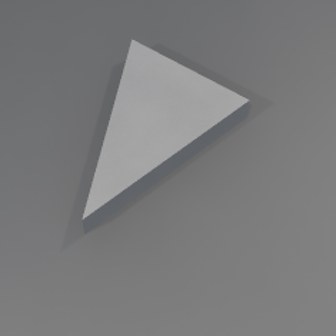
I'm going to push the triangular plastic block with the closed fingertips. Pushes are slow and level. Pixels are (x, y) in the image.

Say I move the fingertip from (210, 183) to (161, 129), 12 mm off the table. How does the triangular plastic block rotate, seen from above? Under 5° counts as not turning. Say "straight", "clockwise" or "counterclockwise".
straight
